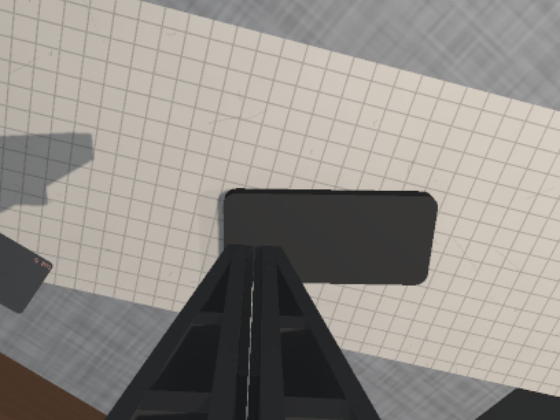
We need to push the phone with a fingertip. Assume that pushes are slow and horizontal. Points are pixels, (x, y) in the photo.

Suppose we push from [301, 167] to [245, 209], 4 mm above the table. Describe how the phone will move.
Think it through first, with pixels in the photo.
In the photo, it goes mostly left.
The center of mass is at [327, 237].
The push's line passes above the center of mass.
Pushing left, above the center of mass, turns it counterclockwise.
Answer: It slides, and turns counterclockwise by about 15° (seen from above).
